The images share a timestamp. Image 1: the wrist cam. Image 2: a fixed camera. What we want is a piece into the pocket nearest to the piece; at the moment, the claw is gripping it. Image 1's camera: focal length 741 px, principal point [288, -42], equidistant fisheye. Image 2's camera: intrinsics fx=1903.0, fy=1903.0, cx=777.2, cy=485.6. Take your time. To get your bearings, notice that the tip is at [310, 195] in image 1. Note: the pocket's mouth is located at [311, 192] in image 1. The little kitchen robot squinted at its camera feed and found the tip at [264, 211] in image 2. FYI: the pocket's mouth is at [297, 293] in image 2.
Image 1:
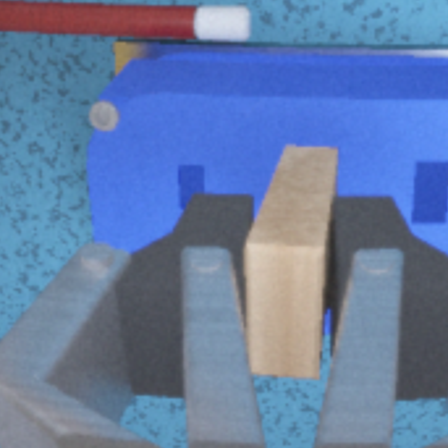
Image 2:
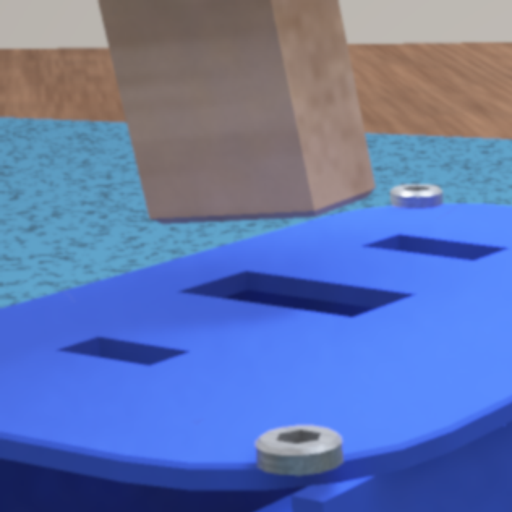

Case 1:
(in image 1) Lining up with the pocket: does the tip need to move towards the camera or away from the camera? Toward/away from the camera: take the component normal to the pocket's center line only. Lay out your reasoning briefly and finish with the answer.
Image 1: tip at [310, 195], pocket at [311, 192]
Image 2: tip at [264, 211], pocket at [297, 293]
Let g be the gap along the axis, d the offset away from image 1's camera, and s the offset to the right in image 1
s ≈ -0.1 mm
In image 1 it looks 0.6 mm out along the axis: 0.45 g + 0.89 d = 0.6
In image 2 it looks 8.6 mm out along the axis: 0.97 g - 0.15 d + 0.18 s = 8.6
Solving: g = 8.3 mm, d = -3.5 mm
So: away

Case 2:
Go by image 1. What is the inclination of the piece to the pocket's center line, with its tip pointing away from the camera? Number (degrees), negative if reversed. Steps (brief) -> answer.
If it were straight, the piece would be seen about 27° from end-on
It's seen about 19° from end-on
Its rear end leans 27 - 19 = 8° towards the camera, so its tip points away from the camera
So: 8

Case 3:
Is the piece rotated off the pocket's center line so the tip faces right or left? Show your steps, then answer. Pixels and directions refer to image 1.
Tip at [310, 195]
50 mm back along its center line: [285, 306]
If it were straight, that would be at [303, 346]
The difference has a component of 20.1 px left
At about 7.01 px/mm, that's 20.1 / 7.01 = 2.9 mm
Its rear end leans asin(2.9 / 50) = 3° that way, so its tip points right
So: right
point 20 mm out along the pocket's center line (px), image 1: [309, 238]
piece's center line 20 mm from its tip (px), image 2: [222, 16]
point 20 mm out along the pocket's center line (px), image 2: [285, 101]
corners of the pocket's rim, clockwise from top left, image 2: [176, 291], [246, 270], [416, 294], [352, 317]
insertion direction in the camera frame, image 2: [-0.03, 0.94, 0.33]
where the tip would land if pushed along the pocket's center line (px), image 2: [269, 289]
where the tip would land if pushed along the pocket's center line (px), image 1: [311, 177]
